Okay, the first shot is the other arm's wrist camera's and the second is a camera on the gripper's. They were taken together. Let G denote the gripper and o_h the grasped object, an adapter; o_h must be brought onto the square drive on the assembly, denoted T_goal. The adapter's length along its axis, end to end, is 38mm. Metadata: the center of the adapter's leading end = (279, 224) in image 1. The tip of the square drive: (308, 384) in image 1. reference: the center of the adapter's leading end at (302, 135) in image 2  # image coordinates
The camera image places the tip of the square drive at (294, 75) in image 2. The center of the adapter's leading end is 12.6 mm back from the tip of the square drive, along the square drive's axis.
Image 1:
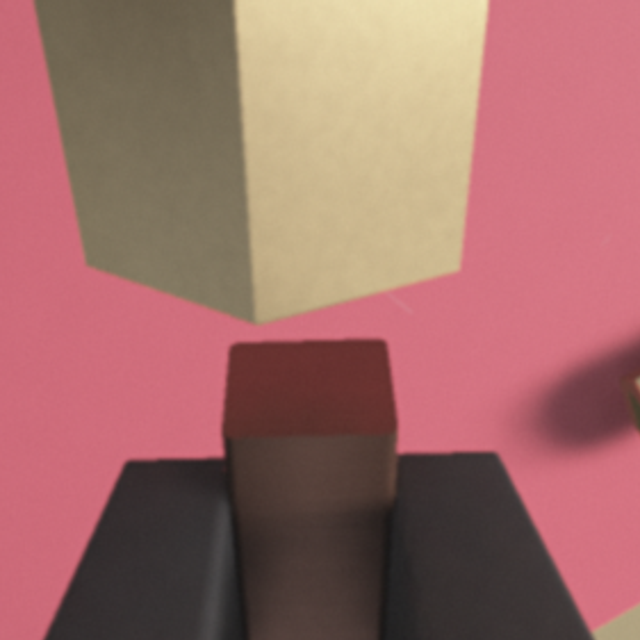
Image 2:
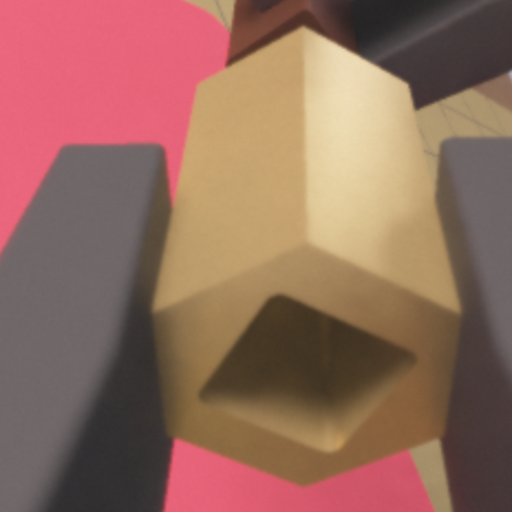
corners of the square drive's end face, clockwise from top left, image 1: (229, 341), (387, 337), (400, 434), (220, 438)
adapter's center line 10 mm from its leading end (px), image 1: (273, 59)
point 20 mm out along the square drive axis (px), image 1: (303, 106)
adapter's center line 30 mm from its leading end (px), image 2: (304, 308)
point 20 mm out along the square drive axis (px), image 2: (294, 158)
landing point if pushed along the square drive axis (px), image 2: (301, 86)
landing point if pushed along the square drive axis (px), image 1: (286, 384)
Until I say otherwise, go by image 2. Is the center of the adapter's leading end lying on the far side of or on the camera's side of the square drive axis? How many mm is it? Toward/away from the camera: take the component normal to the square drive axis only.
far side, 1.5 mm
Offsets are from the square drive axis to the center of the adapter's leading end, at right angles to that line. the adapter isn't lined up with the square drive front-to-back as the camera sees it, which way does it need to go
forward, toward the camera
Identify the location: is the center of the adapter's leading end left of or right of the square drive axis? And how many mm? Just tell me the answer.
right, 0.9 mm
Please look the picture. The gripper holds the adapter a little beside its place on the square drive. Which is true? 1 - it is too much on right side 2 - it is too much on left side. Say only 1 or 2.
1
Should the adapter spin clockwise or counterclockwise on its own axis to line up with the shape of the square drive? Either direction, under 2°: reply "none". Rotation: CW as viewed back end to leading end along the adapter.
clockwise
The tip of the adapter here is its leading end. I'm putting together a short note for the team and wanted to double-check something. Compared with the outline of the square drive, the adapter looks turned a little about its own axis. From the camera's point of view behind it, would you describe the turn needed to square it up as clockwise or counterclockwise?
Clockwise
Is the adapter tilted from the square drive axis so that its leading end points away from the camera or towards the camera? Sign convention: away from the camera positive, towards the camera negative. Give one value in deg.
0
